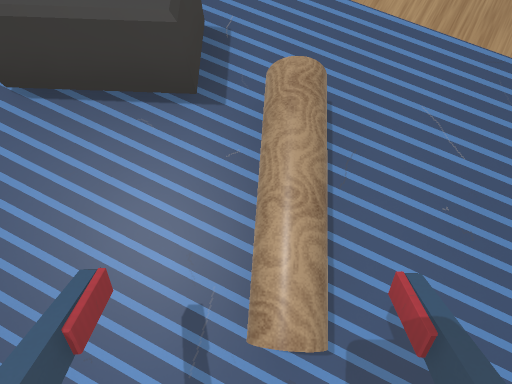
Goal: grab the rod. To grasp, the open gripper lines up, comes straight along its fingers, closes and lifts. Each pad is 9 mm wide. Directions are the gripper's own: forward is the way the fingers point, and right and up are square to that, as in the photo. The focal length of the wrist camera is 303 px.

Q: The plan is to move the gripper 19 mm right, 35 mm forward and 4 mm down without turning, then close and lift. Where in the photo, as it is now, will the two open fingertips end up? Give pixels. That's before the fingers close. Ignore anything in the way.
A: [198, 216] and [403, 219]

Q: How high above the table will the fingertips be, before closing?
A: 30 mm

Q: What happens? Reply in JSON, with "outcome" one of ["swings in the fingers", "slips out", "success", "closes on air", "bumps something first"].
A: {"outcome": "slips out"}

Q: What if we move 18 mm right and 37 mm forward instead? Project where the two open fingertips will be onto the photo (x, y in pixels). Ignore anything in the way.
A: [196, 207] and [401, 210]

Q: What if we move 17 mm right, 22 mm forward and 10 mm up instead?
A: [182, 207] and [424, 210]

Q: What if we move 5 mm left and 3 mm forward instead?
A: [98, 271] and [372, 274]

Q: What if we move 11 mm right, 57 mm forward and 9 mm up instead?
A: [185, 163] and [372, 165]
